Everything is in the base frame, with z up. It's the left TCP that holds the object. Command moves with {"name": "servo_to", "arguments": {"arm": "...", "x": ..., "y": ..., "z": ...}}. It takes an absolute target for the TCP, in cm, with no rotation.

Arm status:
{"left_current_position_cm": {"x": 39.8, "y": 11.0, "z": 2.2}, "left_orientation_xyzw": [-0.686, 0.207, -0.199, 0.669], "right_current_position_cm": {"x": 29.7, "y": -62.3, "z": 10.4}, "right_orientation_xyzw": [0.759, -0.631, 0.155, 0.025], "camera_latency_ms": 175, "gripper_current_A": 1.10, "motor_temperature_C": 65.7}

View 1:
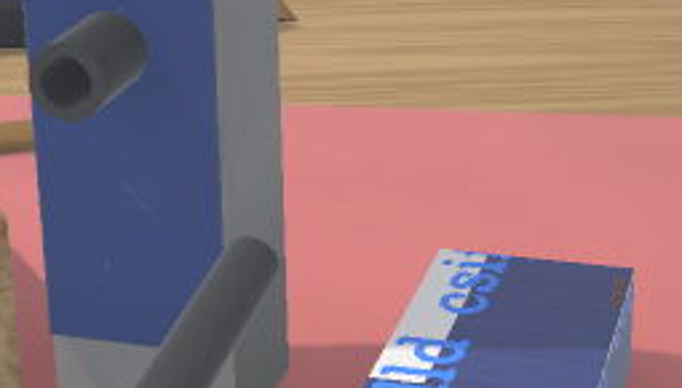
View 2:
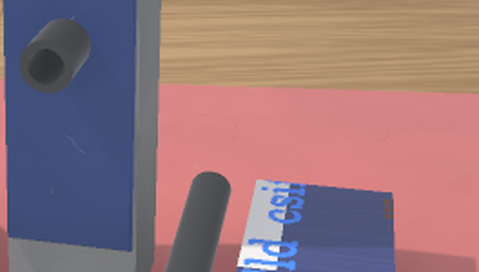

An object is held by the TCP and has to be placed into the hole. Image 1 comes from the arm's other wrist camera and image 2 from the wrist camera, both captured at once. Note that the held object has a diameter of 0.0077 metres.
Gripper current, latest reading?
1.10 A
